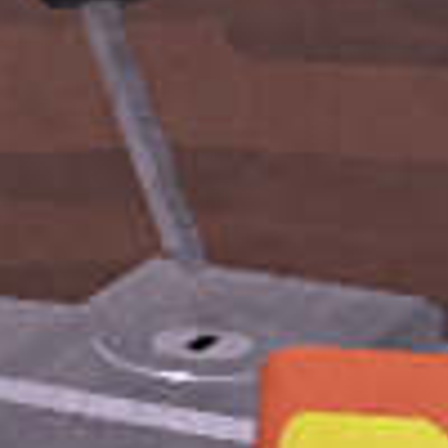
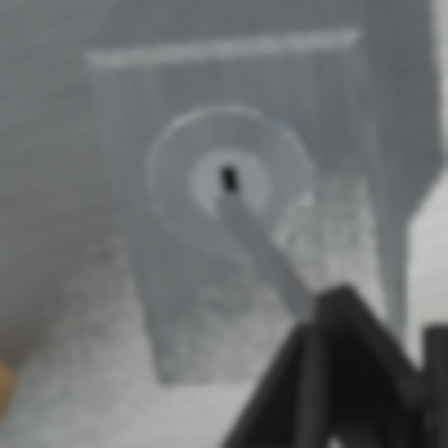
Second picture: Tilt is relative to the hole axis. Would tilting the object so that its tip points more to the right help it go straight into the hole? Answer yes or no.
yes
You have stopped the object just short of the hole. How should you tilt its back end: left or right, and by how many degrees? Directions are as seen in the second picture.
Left, 32°
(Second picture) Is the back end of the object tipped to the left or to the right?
right
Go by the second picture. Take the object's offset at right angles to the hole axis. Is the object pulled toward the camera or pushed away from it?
pulled
